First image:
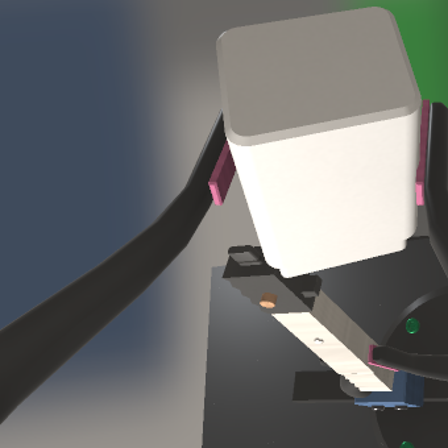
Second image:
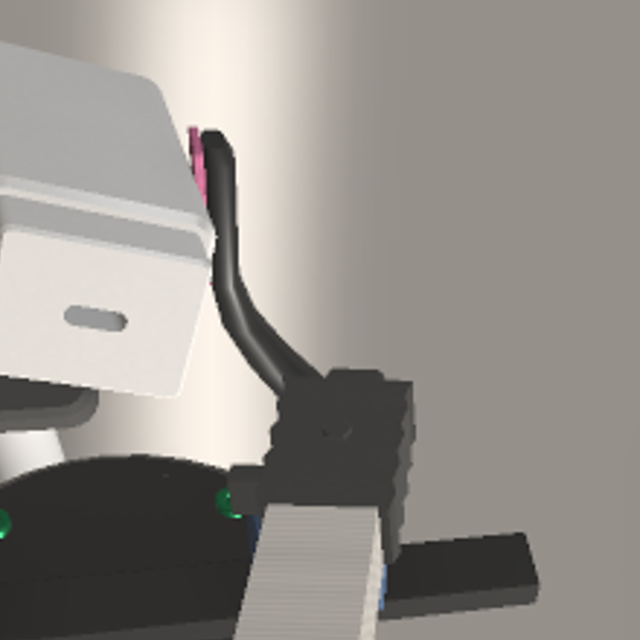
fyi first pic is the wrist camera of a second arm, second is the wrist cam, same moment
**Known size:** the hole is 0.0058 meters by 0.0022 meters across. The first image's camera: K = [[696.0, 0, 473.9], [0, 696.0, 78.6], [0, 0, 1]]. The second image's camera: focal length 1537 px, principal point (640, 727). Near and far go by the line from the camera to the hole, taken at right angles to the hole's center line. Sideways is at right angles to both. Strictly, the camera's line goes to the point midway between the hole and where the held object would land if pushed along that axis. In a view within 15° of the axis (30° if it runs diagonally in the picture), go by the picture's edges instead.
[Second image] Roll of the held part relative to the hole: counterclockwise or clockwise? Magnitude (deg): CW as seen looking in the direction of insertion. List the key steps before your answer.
Across its tip, its midline runs from (327, 374) to (385, 377)
Matched to the hole, that would run from (328, 365) to (384, 385)
So it's rolled about 22° counterclockwise
Answer: 22° counterclockwise

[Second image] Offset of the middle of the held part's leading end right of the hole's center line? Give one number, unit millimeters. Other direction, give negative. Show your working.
Tip at (356, 375), hole at (95, 318)
Gap along the axis ≈ 20.5 mm
Pushed straight in, it lands at (303, 256)
Its miss has a component of 216.4 px right
Scale that way ≈ 10.58 px/mm
Offset = 216.4 / 10.58 = 20.5 mm
Answer: +20.5

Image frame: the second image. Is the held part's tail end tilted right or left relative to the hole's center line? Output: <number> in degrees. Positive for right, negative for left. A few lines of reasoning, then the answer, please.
Tip at (356, 375)
30 mm back along its center line: (312, 608)
If it were straight, that would be at (454, 595)
The difference has a component of 137.8 px left
At about 13.15 px/mm, that's 137.8 / 13.15 = 10.5 mm
Its tail end leans asin(10.5 / 30) = 20° that way, so its tip points right
Answer: -20

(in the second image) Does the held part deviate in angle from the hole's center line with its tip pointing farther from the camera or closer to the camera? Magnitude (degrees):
3° farther
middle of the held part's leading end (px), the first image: (239, 249)
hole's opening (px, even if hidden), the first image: (337, 220)
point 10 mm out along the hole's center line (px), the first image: (341, 250)
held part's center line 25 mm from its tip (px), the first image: (300, 306)
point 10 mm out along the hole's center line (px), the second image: (112, 378)
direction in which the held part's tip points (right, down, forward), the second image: [-0.01, -0.74, 0.67]
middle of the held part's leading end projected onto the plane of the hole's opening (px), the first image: (217, 190)

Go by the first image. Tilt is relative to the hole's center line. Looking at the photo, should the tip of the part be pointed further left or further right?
It should be pointed further right.

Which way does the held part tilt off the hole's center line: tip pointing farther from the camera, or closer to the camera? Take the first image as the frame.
farther

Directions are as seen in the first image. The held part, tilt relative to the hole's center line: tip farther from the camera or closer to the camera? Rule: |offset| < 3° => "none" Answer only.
farther
